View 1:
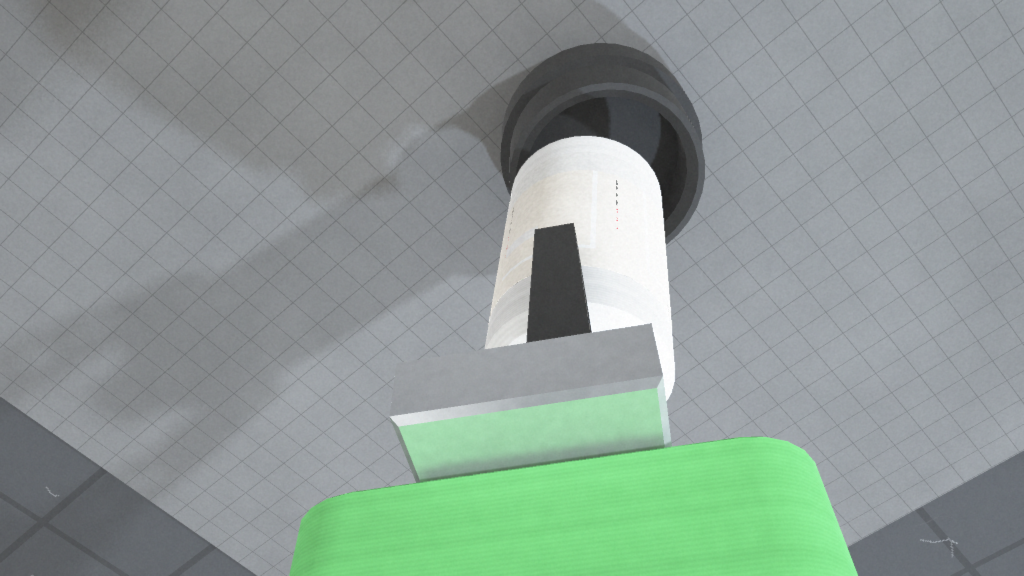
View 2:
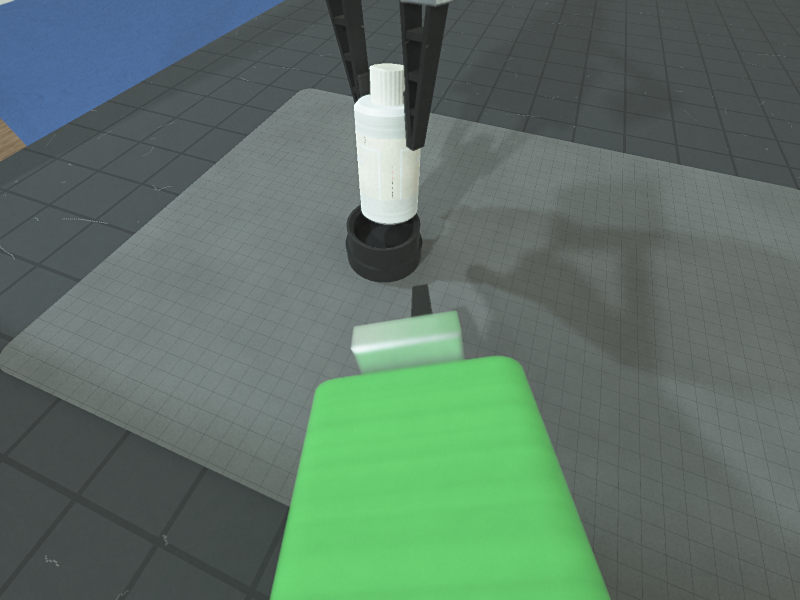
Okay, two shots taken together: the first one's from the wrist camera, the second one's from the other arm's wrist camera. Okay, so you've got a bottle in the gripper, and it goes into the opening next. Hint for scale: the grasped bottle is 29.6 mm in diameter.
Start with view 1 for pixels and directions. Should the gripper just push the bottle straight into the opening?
No. Tilt the bottle's back end 7.3° to the right and 8.4° nearer to the camera, pivoting on its leading end. Move the bottle 4.9 mm to the right. Then guide it straight in.
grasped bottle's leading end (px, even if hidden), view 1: (585, 197)
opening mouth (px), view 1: (606, 179)
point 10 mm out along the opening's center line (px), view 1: (611, 198)
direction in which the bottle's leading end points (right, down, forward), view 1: [0.09, -0.63, 0.77]
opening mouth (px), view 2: (383, 223)
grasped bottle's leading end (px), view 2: (389, 211)
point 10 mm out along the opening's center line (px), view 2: (383, 208)
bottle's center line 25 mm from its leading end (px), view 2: (389, 165)
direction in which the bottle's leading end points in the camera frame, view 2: [-0.01, 0.72, 0.70]
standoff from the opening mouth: 4.7 mm
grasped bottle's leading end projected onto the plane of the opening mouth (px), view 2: (389, 218)
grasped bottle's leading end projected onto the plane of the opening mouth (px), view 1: (584, 188)
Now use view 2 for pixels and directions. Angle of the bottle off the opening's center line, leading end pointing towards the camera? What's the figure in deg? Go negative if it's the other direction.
11.1
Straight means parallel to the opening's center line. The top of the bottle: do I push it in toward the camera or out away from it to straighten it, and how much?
In toward the camera, 11.1 degrees
